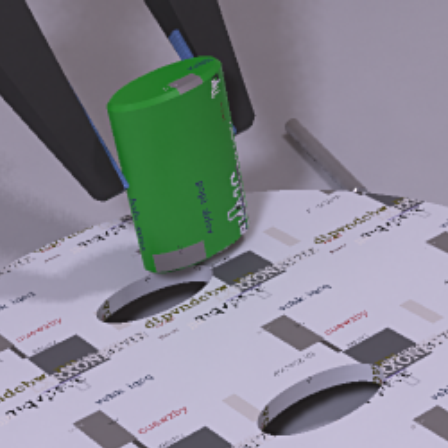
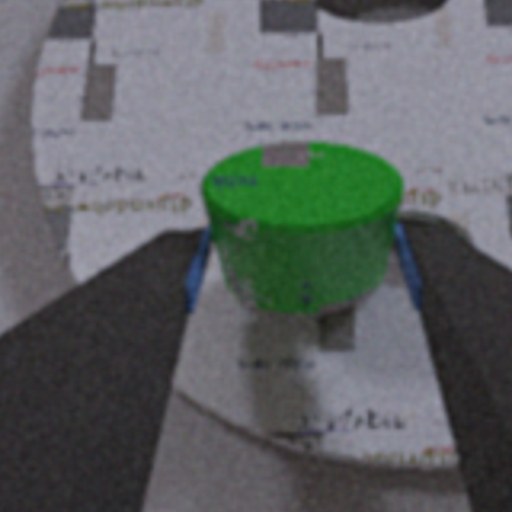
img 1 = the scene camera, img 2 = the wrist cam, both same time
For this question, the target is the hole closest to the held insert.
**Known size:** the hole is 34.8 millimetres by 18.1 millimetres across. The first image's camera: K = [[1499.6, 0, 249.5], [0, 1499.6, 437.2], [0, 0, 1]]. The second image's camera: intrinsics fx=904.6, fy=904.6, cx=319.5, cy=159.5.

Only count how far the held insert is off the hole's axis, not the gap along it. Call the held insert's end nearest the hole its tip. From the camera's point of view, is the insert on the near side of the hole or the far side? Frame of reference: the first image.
The far side.
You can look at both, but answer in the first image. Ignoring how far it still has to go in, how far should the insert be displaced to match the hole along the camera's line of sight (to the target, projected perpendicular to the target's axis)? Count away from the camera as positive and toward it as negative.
-16 mm
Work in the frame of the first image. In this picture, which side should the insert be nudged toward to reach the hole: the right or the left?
It should be nudged toward the left.
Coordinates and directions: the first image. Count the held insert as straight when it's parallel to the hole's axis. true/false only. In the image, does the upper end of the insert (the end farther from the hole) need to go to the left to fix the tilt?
false
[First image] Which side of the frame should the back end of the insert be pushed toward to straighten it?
Right
